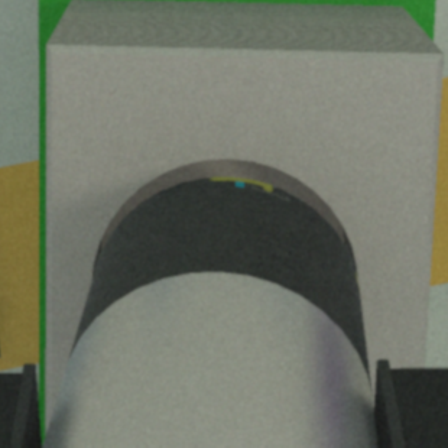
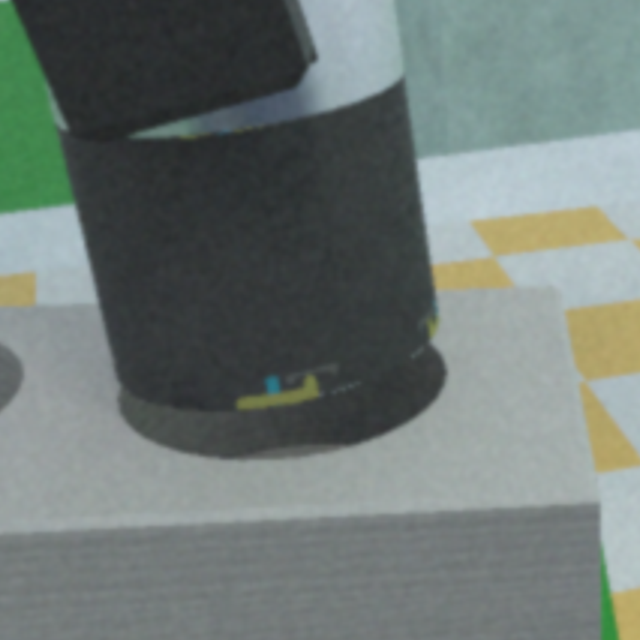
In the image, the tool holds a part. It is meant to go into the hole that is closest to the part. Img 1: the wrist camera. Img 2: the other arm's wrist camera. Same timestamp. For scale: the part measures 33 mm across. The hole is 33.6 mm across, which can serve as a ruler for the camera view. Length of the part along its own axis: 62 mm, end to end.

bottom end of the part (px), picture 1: (225, 300)
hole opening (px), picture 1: (224, 287)
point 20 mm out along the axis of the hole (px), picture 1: (228, 352)
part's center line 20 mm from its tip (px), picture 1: (218, 383)
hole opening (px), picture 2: (285, 379)
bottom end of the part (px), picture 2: (280, 343)
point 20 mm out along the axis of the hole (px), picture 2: (267, 198)
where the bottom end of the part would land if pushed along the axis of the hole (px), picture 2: (284, 379)
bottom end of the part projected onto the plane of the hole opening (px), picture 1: (224, 288)

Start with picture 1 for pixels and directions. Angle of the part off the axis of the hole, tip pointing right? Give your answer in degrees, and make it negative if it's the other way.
4

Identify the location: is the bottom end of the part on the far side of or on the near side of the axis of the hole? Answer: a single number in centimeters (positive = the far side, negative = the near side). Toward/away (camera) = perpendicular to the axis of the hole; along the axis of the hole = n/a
0.0

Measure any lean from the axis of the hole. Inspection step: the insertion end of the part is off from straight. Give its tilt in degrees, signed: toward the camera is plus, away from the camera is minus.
5°

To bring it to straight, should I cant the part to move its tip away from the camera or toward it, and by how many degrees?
Tip away from the camera, 5°
